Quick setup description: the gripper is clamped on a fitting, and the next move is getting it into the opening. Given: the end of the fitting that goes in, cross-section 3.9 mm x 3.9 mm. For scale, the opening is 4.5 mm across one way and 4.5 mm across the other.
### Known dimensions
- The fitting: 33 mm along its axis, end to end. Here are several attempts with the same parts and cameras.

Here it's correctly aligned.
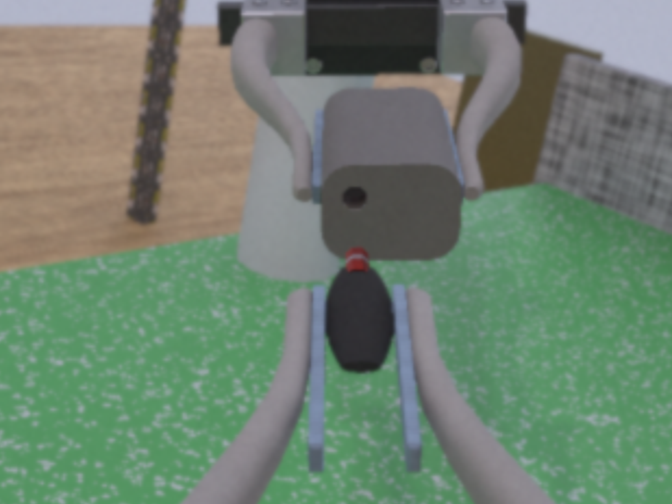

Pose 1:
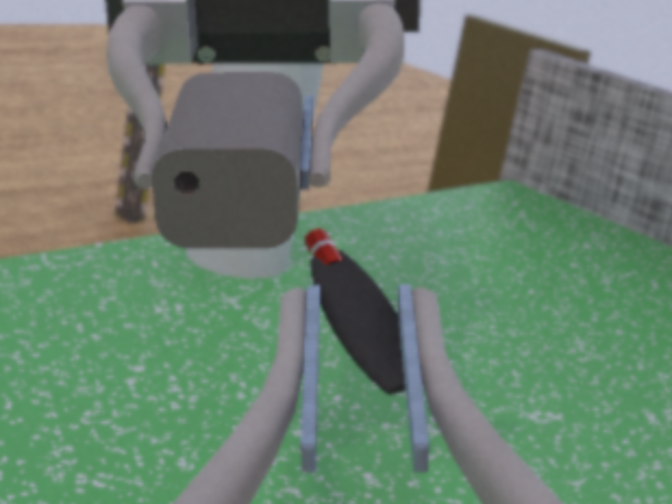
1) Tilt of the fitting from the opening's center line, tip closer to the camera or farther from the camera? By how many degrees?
Closer, 15 deg

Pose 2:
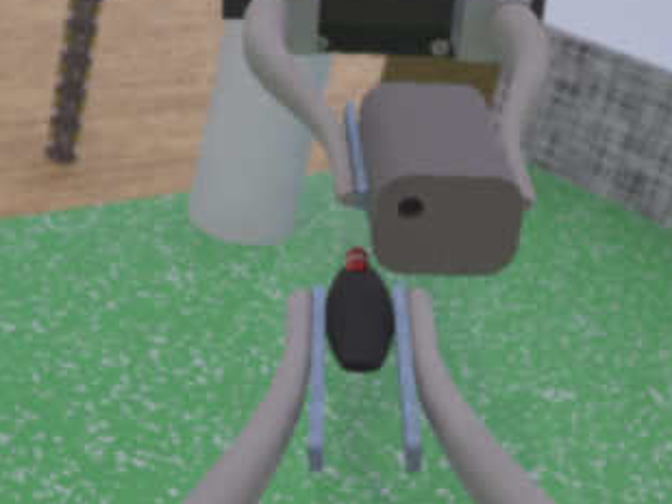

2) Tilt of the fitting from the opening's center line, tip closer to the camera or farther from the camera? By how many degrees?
Farther, 3 deg

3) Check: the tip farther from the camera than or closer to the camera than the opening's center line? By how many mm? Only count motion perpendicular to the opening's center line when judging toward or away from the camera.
Farther, 2 mm

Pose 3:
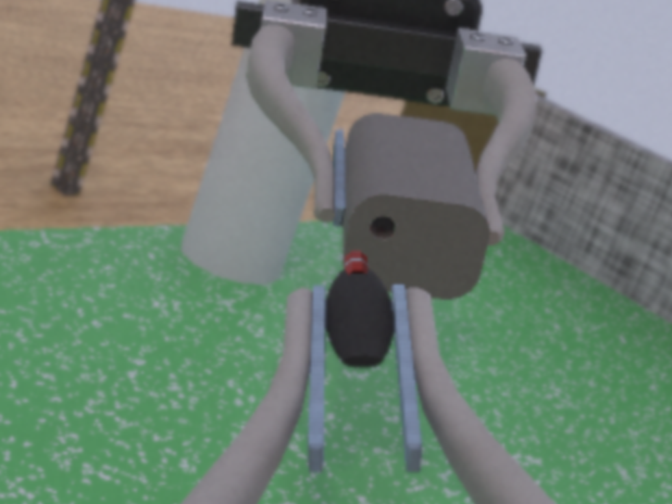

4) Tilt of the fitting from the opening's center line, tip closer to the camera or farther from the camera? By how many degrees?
Farther, 3 deg

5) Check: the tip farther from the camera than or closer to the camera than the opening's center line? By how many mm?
Closer, 4 mm
